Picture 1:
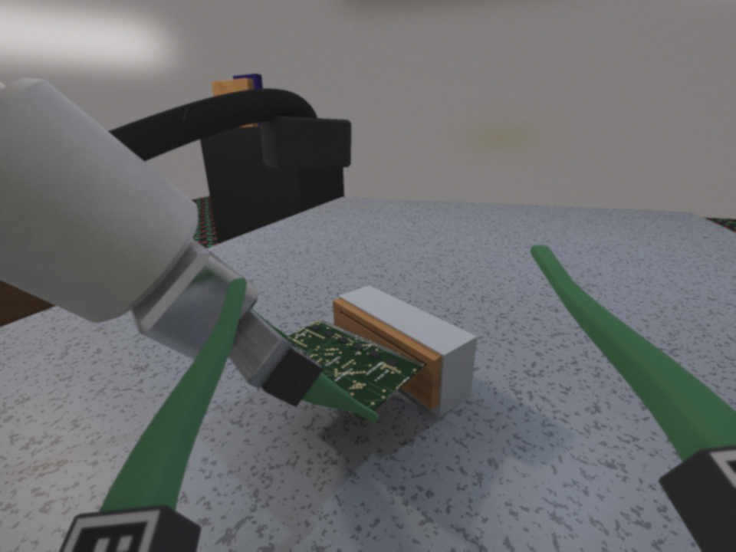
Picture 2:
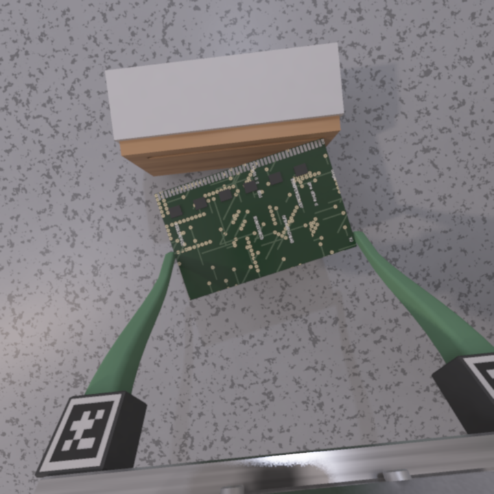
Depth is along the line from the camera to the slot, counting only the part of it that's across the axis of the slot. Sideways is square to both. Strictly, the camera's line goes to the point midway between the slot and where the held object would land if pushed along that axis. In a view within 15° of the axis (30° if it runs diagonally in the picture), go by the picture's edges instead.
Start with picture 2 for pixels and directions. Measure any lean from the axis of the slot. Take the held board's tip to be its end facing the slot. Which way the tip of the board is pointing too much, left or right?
It points too much to the left.
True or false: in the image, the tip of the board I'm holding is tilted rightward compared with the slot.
False
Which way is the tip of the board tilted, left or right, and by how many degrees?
Left, 12 degrees
